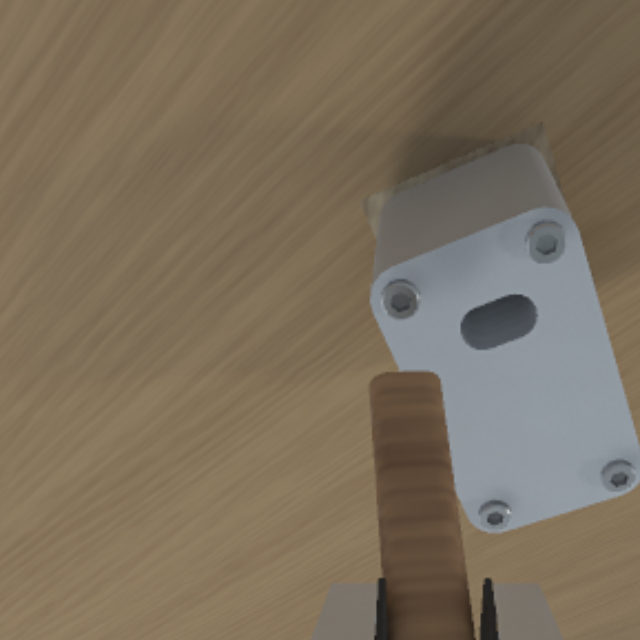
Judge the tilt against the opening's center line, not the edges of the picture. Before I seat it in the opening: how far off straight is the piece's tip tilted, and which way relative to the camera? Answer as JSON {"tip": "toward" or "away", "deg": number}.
{"tip": "toward", "deg": 20}

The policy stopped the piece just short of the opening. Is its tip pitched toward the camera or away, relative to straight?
Its tip is pitched toward the camera.

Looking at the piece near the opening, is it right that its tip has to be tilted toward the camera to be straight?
No

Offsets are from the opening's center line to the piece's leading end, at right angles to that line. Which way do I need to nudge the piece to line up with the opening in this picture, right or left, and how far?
Right, 16.7 mm

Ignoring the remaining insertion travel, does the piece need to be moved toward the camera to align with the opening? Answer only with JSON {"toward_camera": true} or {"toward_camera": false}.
{"toward_camera": true}

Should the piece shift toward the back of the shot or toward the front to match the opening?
Toward the front

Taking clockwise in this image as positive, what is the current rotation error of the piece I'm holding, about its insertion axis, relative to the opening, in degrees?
+22°

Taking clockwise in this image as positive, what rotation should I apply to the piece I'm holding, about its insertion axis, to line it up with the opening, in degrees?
-22°

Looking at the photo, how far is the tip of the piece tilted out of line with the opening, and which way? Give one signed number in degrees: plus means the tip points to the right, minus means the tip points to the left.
-3°
